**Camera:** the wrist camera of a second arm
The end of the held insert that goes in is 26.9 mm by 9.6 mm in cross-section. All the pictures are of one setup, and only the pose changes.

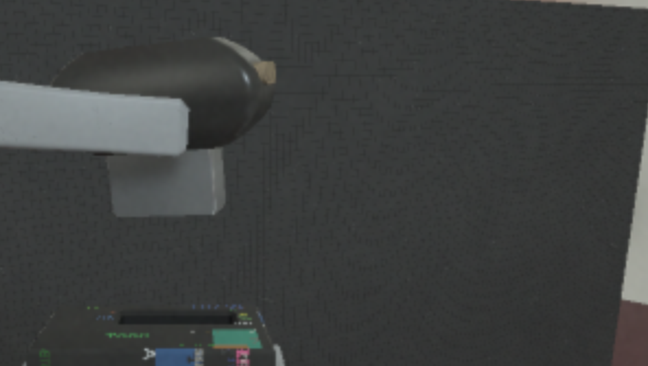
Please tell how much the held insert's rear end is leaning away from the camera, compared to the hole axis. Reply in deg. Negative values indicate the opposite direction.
-3
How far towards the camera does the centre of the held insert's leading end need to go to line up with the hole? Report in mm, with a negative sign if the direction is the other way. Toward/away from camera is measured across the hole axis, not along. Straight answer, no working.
11.0
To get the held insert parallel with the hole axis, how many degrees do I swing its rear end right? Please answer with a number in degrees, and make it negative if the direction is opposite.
5
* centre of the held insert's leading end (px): (169, 212)
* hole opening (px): (176, 317)

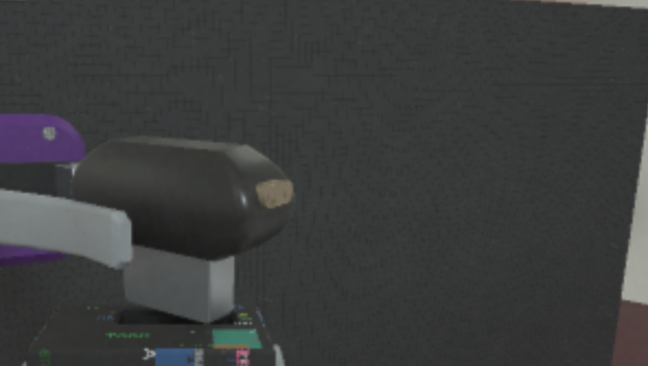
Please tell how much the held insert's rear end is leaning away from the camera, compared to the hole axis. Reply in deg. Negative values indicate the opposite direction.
-5
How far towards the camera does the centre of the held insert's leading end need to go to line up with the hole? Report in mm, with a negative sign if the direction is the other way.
0.0
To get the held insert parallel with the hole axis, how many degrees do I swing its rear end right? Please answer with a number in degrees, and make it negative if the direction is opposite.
0
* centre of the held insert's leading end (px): (177, 306)
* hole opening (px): (176, 317)

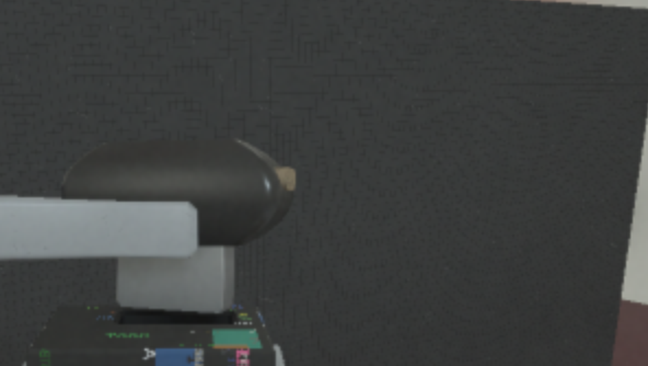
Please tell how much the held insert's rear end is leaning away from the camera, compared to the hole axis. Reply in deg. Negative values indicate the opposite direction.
6
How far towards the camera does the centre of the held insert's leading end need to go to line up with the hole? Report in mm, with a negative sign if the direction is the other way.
0.0
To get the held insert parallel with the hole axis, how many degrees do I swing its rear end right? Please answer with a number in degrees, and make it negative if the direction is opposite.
-1
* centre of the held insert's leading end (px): (175, 307)
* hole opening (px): (176, 317)

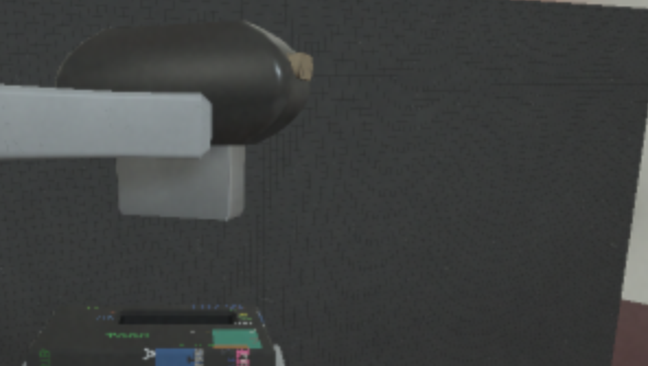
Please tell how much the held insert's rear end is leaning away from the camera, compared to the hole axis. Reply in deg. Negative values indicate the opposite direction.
0
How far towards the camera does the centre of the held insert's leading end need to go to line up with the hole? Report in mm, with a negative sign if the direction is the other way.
-6.1
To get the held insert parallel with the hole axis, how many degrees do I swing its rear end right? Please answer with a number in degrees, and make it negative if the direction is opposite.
0
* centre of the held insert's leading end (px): (180, 214)
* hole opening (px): (176, 317)

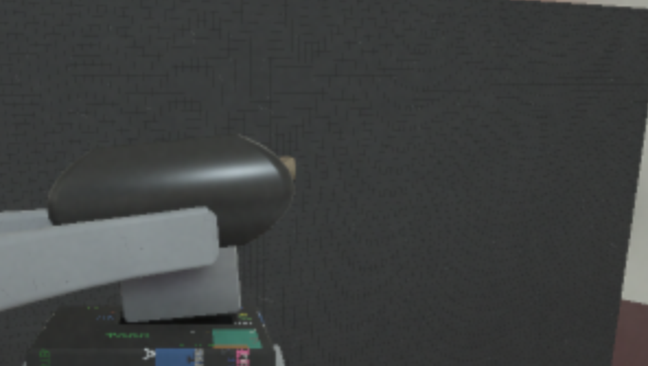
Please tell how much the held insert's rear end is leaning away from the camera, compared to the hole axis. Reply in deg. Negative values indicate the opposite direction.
-1
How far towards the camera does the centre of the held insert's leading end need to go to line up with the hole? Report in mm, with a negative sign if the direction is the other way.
-6.0
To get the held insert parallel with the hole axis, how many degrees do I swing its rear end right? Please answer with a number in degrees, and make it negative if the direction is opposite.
6
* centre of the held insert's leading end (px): (182, 311)
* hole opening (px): (176, 317)

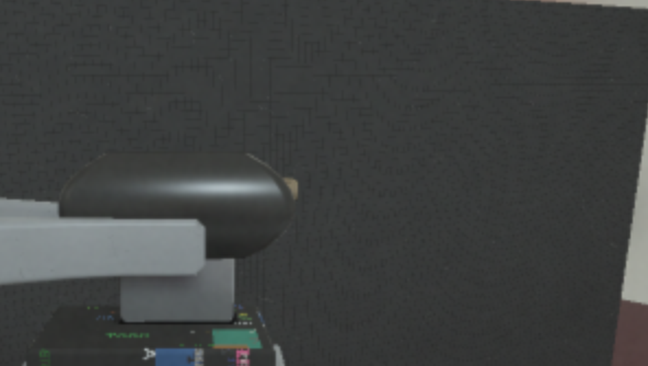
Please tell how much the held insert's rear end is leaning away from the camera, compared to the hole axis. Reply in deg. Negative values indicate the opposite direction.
0
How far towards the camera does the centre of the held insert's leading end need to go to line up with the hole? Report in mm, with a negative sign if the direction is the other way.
0.0
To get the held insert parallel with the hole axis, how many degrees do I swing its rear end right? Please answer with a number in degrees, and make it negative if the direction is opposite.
0
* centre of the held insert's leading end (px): (177, 316)
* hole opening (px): (176, 317)

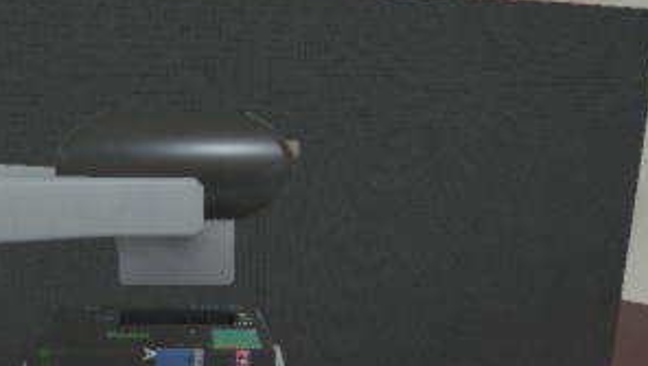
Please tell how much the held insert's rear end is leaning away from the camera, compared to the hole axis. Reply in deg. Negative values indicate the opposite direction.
0
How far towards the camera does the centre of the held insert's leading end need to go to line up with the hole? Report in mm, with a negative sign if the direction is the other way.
0.0
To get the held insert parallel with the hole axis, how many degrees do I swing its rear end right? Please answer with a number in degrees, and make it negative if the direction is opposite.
0
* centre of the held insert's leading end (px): (176, 281)
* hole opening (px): (176, 317)

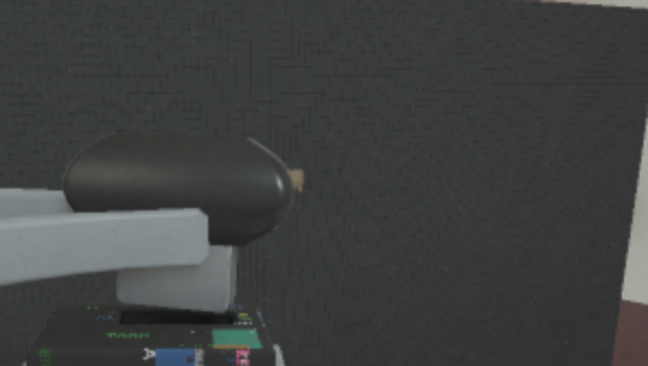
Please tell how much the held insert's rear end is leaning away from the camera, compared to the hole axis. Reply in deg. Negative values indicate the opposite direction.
4
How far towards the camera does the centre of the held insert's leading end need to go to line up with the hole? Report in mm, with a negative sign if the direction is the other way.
-2.0
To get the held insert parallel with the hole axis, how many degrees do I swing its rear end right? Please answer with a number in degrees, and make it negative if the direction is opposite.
-3
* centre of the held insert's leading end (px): (175, 304)
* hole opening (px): (176, 317)
